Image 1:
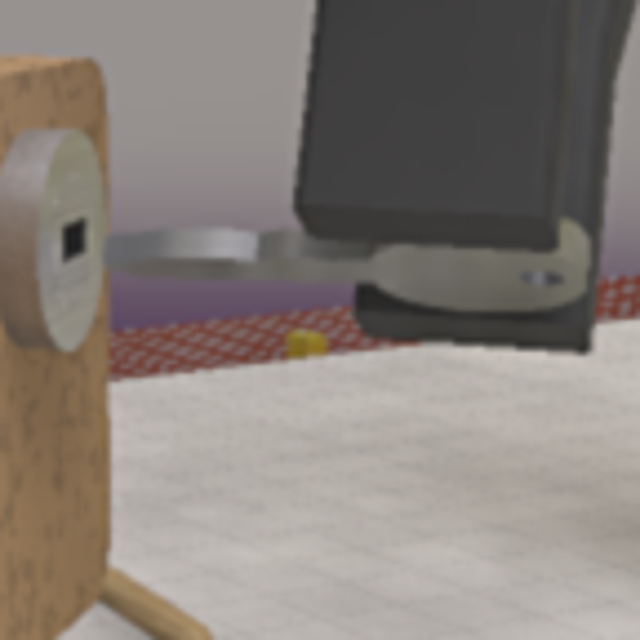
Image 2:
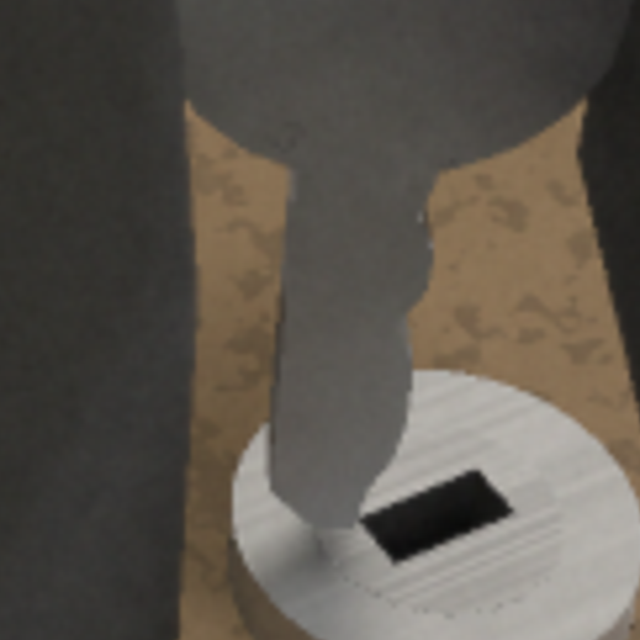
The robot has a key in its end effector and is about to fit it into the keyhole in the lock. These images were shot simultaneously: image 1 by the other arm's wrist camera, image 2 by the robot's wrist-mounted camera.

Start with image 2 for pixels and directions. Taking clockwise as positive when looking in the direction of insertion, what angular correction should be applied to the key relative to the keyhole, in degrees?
-28°

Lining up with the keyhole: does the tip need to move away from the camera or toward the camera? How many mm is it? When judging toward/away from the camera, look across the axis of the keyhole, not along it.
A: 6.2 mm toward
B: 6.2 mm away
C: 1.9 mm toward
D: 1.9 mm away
D

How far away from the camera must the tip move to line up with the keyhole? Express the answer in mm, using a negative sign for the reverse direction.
1.9

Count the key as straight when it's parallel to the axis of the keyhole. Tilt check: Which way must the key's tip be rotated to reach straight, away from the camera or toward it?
The tip must be rotated 2° toward the camera.

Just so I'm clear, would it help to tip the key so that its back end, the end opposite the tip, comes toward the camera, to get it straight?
No

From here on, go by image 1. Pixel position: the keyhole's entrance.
[73, 240]

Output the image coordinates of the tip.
[106, 252]

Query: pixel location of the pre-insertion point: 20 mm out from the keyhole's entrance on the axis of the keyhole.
[282, 249]

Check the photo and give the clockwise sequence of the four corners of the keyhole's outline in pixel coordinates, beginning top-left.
[60, 226], [85, 216], [85, 252], [60, 264]

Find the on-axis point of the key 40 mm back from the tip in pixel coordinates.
[533, 258]

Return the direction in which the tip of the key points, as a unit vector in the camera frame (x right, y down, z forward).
[-0.93, 0.02, 0.35]

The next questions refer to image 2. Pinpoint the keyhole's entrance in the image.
[436, 516]

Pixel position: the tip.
[331, 508]

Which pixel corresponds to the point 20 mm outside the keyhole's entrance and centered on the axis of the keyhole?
[478, 232]

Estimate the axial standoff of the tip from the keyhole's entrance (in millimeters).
1.6 mm

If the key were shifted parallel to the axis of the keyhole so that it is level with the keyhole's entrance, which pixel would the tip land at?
[329, 528]

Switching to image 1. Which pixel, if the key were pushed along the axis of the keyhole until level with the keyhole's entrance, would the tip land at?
[90, 251]

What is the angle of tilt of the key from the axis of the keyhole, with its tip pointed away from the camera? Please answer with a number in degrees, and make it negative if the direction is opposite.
-1

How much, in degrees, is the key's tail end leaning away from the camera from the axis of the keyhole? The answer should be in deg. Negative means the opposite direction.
1

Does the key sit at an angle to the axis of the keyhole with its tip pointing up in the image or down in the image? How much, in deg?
Down, 2°

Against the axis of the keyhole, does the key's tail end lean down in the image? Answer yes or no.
No
